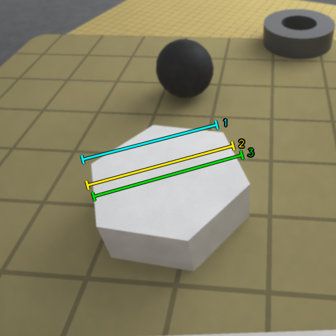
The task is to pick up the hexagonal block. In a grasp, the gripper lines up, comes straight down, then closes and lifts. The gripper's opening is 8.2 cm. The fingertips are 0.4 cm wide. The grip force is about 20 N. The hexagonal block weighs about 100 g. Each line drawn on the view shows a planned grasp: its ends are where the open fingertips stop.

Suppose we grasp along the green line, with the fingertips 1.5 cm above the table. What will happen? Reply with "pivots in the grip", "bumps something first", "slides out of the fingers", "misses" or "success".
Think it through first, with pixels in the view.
Open fingertips: (93, 196) and (241, 155)
Way in: clear.
The fingers overlap it by 1.0 cm from their tips.
Width at the pads: 7.2 cm
Once gripped, the pads press on it head-on.
Weight: about 100 g
Center of mass: (171, 190), 0.9 cm horizontally from the middle of where it's gripped
The pads can hold that.
Answer: success
